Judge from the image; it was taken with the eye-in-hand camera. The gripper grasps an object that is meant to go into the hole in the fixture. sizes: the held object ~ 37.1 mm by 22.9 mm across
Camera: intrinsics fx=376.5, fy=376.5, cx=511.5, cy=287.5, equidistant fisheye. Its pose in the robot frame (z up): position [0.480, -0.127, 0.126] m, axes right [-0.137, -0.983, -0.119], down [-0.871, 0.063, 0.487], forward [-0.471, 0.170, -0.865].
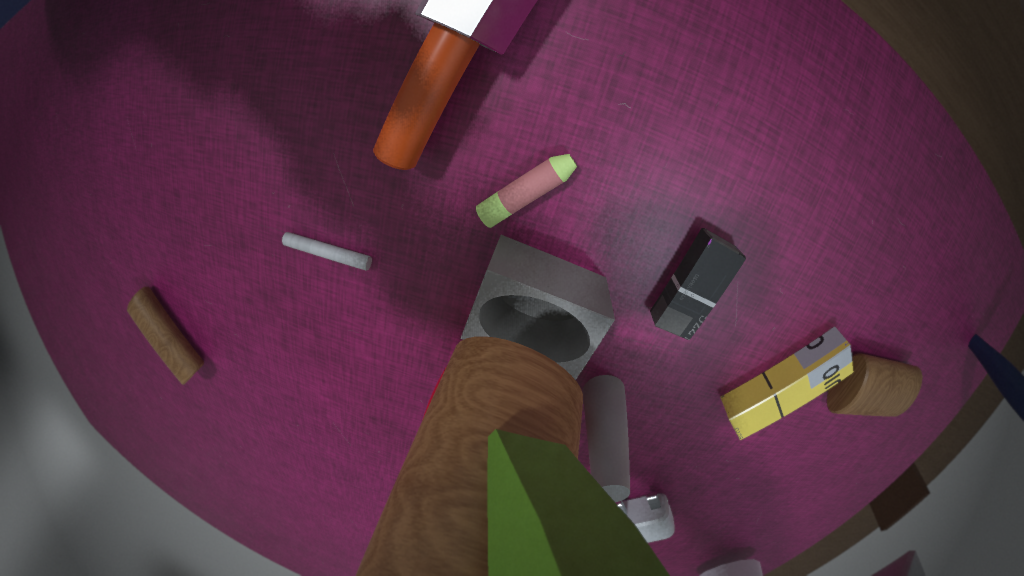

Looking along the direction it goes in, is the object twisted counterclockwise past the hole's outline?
No.
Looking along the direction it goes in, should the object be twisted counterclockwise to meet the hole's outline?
Yes.
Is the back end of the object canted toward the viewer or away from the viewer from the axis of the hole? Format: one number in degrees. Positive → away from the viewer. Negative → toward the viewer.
4
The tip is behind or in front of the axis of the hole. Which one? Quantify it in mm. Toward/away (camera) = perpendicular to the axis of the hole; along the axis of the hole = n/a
2.7 mm in front
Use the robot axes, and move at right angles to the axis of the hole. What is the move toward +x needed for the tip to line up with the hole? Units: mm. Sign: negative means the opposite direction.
-3.1
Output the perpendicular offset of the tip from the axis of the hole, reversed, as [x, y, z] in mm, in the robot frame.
[-3.1, -1.8, 0.0]
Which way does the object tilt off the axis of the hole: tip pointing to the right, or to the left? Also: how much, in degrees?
4° right
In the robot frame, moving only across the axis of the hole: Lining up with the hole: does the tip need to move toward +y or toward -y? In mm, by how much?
1.8 mm -y
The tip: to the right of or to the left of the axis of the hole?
Left
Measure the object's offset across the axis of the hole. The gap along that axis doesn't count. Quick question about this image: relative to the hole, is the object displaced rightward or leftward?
It's displaced leftward.
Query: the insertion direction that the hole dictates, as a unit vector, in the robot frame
[0.00, 0.00, -1.00]
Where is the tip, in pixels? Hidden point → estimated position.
(520, 376)
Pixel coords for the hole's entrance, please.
(535, 330)
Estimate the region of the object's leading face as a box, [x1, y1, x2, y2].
[460, 337, 578, 409]
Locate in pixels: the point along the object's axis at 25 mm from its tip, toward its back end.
(499, 457)
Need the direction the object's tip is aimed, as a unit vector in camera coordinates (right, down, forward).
[0.19, -0.54, 0.82]
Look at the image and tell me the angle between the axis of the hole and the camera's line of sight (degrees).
36
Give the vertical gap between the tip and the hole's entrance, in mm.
24.7
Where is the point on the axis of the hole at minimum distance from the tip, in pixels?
(528, 384)
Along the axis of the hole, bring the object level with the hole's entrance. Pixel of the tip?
(528, 323)
